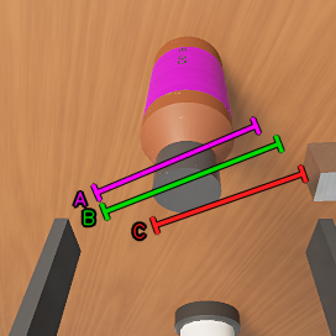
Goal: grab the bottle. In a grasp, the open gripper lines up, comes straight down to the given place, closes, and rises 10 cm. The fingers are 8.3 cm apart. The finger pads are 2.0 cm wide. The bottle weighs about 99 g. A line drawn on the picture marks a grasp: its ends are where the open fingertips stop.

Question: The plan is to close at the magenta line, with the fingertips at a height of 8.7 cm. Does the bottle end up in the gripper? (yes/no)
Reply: yes
